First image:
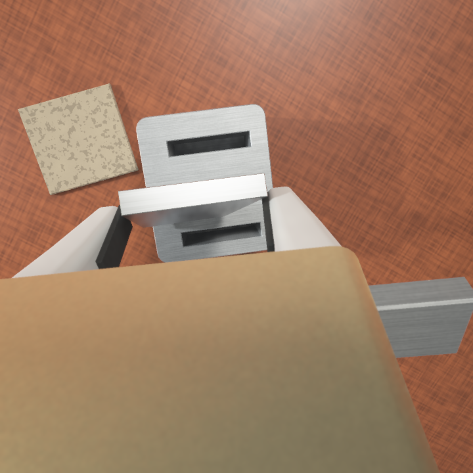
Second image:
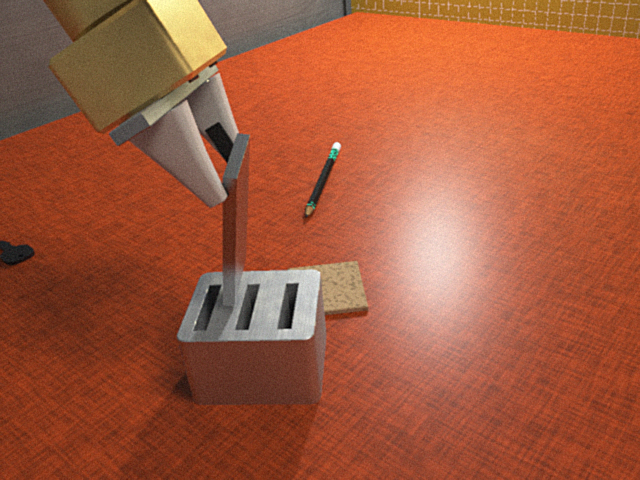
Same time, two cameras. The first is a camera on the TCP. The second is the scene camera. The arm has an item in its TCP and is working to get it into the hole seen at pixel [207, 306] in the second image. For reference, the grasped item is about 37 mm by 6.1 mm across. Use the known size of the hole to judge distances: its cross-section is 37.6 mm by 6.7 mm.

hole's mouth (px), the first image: [221, 234]
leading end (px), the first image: [183, 215]
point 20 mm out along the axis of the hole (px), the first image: [222, 243]
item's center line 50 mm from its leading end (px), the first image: [189, 205]
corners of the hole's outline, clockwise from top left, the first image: [181, 233], [260, 222], [261, 236], [183, 246]
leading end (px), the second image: [234, 281]
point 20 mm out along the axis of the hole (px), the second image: [200, 275]
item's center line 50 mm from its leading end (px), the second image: [236, 207]
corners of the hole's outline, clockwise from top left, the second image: [209, 285], [221, 284], [206, 330], [192, 330]
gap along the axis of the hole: 0.4 cm
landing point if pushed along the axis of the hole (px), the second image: [236, 287]
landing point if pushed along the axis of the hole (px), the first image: [184, 214]
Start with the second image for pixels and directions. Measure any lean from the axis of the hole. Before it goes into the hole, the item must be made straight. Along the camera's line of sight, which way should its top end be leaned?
Away from the camera
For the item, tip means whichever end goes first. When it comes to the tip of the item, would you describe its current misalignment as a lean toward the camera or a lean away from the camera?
Away
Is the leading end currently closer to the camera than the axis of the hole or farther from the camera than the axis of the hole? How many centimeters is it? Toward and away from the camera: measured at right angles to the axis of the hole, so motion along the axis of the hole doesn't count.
farther, 1.2 cm
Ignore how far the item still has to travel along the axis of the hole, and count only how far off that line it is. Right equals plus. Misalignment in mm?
16 mm
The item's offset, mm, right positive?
16 mm
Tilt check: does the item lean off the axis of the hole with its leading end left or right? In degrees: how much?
left, 8 degrees
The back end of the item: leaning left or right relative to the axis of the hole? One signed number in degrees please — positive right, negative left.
8
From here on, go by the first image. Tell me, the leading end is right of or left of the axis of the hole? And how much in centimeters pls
left, 1.8 cm
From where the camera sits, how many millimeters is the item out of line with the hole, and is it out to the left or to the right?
18 mm, to the left
